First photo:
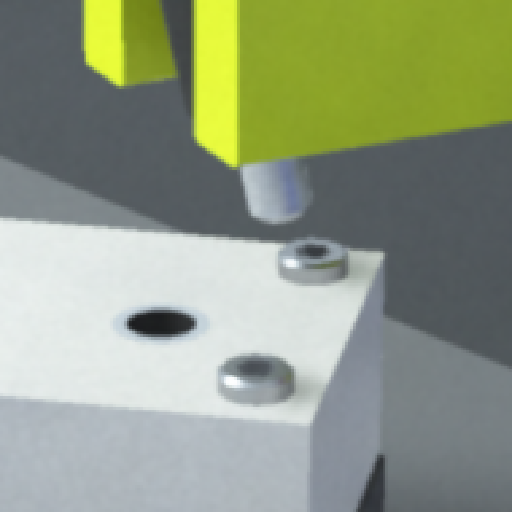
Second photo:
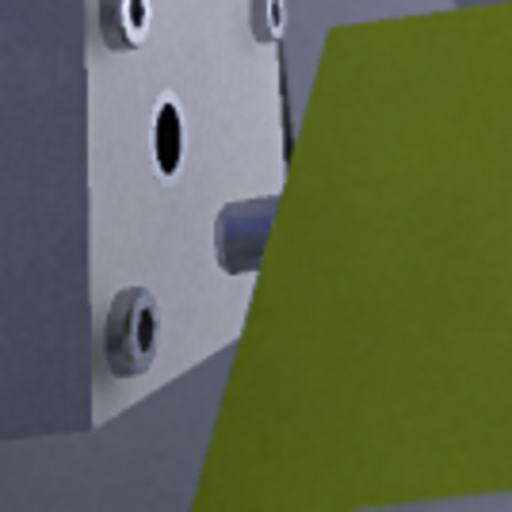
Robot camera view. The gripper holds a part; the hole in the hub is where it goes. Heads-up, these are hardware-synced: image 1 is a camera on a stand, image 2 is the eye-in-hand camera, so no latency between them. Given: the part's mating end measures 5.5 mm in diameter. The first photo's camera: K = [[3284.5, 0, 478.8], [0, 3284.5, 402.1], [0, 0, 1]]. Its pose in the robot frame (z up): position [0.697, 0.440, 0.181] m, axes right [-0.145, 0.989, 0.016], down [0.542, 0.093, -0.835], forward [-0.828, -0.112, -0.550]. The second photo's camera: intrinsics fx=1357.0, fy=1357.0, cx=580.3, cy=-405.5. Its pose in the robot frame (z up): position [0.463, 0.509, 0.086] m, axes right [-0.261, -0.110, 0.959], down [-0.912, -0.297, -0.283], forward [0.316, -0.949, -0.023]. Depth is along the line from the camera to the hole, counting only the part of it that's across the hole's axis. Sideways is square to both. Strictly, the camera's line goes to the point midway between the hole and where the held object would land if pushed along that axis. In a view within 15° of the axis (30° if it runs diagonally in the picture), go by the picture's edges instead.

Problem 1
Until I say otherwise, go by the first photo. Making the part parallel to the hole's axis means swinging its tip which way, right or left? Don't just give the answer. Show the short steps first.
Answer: Tip at (283, 213)
10 mm back along its center line: (259, 105)
If it were straight, that would be at (284, 104)
The difference has a component of 25.0 px left
At about 11.88 px/mm, that's 25.0 / 11.88 = 2.1 mm
Its rear end leans asin(2.1 / 10) = 12° that way, so its tip points right
So: Left
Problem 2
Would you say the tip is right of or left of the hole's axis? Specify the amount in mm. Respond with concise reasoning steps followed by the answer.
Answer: Tip at (283, 213), hole at (161, 323)
Gap along the axis ≈ 7.6 mm
Pushed straight in, it lands at (282, 295)
Its miss has a component of 121.4 px right
Scale that way ≈ 11.7 px/mm
Offset = 121.4 / 11.7 = 10.4 mm
So: Right, 10.4 mm
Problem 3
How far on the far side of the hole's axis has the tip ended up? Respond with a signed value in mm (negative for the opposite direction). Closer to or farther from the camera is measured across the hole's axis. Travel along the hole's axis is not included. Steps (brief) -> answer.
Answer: The first photo: tip at (283, 213), hole at (161, 323)
The second photo: tip at (218, 240), hole at (168, 138)
Let g be the gap along the axis, d the offset away from the first photo's camera, and s the offset to the right in the first photo
s ≈ 10.4 mm
In the first photo it looks 9.4 mm out along the axis: 0.91 g + 0.41 d - 0.01 s = 9.4
In the second photo it looks 8.4 mm across the axis (down is positive): 0.97 d + 0.24 s = 8.4
Solving: g = 7.7 mm, d = 6.1 mm
So: 6.1
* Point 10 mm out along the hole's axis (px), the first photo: (160, 214)
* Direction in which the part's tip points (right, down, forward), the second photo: [-0.98, 0.11, -0.14]
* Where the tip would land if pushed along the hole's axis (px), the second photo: (128, 252)
